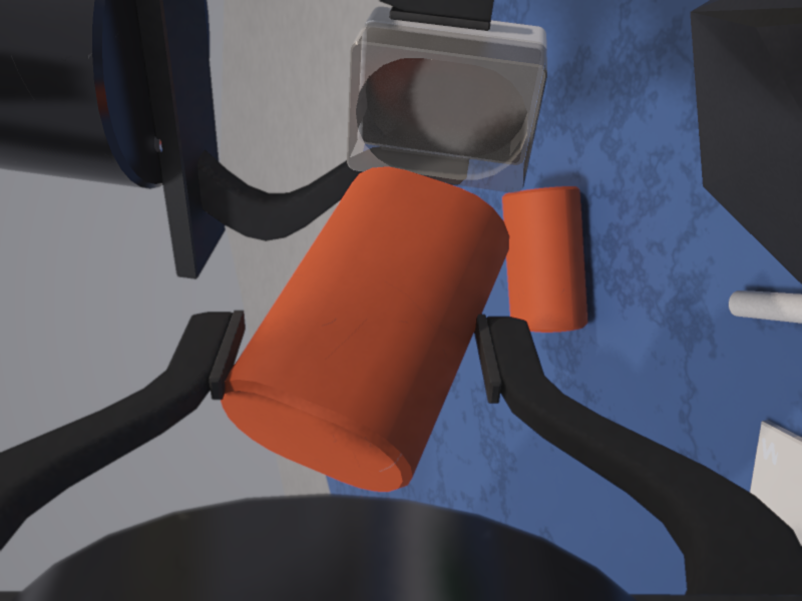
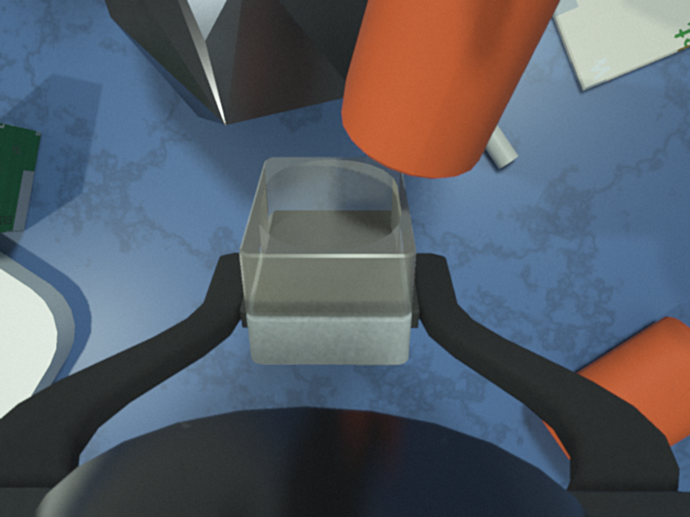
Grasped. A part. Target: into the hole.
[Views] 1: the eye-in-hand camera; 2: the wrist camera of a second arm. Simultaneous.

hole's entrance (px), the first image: x=440, y=122
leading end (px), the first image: x=429, y=218
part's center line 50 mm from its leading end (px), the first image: x=318, y=427
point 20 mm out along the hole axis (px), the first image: x=429, y=168
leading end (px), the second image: x=409, y=118
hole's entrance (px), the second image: x=330, y=198
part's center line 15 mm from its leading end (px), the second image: x=440, y=38
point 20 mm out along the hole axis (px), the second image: x=328, y=90
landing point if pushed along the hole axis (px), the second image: x=405, y=196
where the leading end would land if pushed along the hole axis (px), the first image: x=437, y=181
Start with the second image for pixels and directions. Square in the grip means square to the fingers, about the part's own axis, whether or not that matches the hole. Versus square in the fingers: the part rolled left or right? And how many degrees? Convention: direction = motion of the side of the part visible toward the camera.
left, 1 degree
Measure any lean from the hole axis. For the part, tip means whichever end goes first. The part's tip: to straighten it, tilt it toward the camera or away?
Toward, by 13°.
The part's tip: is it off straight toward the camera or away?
Away, by 13°.
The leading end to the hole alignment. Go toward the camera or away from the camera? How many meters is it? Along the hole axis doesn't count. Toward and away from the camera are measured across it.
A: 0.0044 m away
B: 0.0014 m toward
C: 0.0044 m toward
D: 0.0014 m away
B
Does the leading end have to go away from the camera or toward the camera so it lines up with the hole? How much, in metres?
toward, 0.0014 m
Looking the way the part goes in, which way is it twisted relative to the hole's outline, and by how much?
Clockwise, 2°
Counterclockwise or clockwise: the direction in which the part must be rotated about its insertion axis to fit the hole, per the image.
counterclockwise
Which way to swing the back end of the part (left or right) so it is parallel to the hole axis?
left
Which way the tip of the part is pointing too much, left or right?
It points too much to the left.
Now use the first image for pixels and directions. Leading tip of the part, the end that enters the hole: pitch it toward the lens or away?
Away
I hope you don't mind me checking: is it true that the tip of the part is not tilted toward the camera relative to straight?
No
